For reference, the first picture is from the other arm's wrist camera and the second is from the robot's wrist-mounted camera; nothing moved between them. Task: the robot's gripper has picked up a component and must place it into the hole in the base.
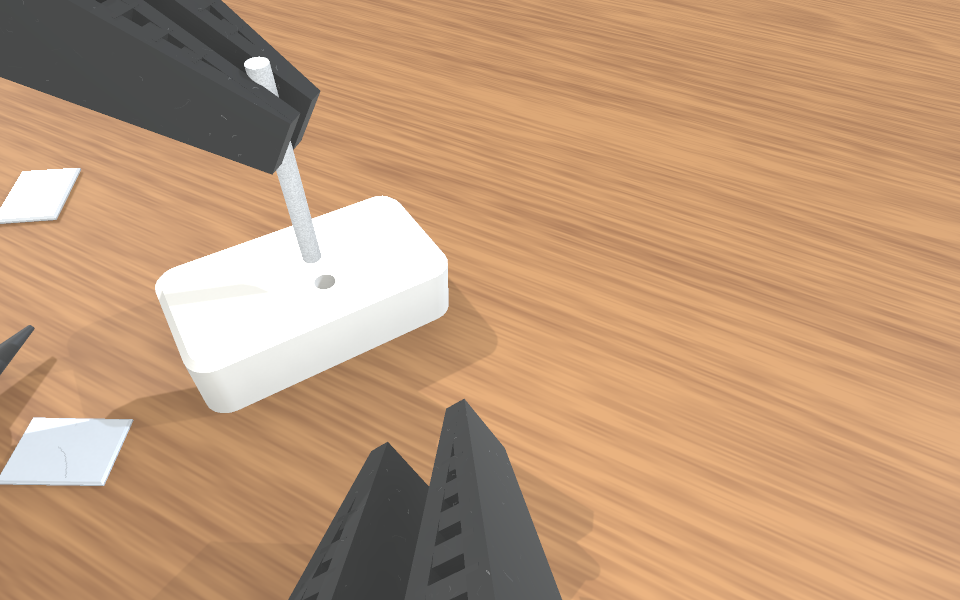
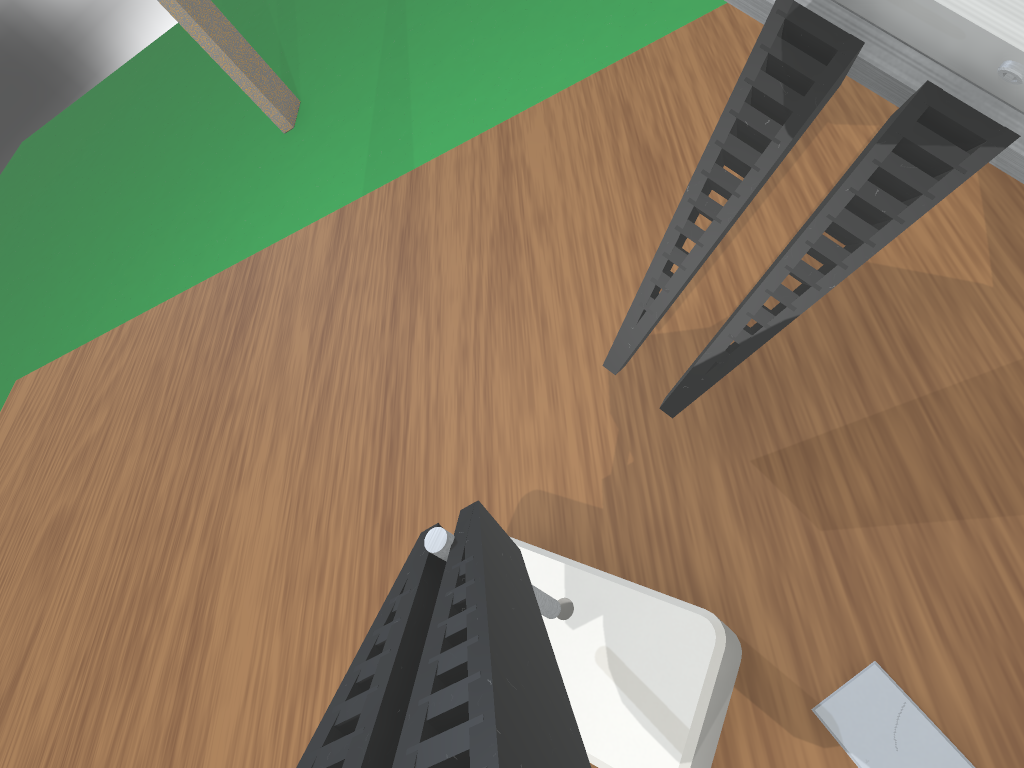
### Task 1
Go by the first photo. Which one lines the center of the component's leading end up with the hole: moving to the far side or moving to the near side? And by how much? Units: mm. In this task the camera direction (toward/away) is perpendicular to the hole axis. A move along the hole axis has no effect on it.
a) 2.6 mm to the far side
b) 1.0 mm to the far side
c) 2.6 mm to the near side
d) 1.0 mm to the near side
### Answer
d
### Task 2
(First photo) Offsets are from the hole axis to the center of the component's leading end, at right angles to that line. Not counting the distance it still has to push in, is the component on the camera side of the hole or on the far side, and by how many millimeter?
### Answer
On the far side, 1.0 mm.
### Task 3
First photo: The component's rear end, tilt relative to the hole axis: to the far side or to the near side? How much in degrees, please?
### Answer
2 deg to the near side
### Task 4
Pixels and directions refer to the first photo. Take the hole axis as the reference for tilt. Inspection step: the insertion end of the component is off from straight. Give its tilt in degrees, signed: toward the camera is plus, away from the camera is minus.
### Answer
-2°
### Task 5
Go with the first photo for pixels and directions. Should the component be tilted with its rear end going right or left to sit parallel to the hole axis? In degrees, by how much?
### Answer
2 deg right
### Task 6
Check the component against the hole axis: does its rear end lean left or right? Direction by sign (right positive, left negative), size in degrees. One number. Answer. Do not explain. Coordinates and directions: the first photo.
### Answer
-2
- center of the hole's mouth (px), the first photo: (324, 281)
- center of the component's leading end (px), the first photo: (312, 256)
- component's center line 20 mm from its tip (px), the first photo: (293, 192)
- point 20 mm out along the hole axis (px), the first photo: (310, 220)
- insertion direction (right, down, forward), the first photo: [-0.03, 0.68, 0.74]
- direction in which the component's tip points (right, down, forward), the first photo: [-0.01, 0.64, 0.76]
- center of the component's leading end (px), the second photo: (551, 608)
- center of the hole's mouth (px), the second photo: (563, 608)
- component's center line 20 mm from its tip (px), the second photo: (513, 586)
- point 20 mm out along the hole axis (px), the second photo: (525, 588)
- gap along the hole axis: 8.2 mm
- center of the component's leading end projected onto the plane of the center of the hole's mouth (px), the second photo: (566, 616)
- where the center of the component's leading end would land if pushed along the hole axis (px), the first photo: (317, 280)
